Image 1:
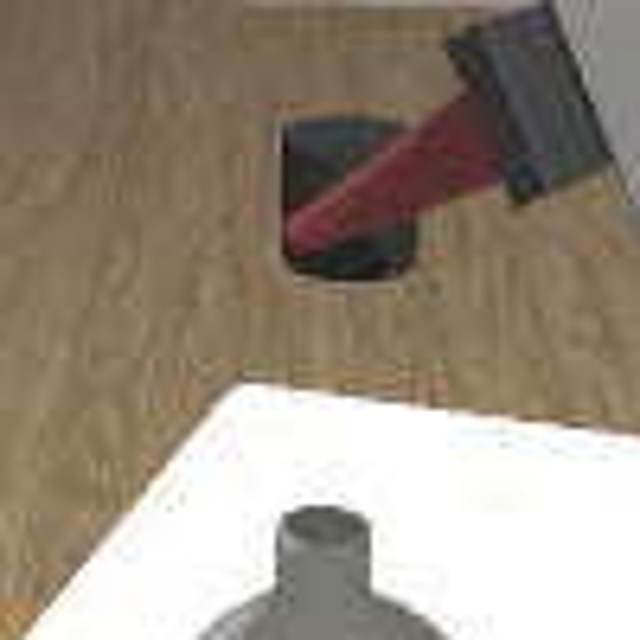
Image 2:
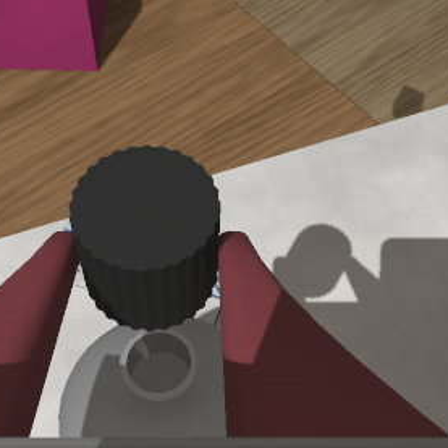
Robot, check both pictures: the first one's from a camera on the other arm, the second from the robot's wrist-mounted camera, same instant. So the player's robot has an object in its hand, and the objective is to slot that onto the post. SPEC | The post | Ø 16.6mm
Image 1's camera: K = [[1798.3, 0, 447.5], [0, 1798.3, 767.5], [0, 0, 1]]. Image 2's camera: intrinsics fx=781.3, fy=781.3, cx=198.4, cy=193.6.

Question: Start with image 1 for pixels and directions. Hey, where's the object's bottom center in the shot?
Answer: [350, 258]
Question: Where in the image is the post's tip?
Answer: [322, 526]
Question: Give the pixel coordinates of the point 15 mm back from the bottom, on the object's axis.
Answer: [351, 159]
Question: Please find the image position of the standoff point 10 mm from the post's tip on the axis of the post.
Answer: [323, 473]
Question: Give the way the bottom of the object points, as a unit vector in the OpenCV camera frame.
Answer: [-0.04, 0.81, 0.58]
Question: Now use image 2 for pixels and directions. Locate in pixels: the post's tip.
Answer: [158, 362]
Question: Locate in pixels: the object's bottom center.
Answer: [151, 270]
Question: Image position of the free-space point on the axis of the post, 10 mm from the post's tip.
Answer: [156, 342]
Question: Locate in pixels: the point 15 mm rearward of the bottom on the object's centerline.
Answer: [146, 218]
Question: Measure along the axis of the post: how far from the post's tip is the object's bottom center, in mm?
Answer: 47 mm
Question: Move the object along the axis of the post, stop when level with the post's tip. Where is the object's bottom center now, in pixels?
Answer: [162, 381]
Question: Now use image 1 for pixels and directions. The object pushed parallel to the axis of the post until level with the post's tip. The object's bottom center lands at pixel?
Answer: [347, 531]
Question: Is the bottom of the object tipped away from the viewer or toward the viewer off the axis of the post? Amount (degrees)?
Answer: 0 degrees
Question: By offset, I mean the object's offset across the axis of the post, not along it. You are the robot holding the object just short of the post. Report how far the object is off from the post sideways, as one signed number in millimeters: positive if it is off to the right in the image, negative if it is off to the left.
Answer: +4 mm
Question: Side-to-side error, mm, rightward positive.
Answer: 4 mm
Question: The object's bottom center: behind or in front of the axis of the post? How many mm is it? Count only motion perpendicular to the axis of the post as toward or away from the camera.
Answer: in front, 2 mm
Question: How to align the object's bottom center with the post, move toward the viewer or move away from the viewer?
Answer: away
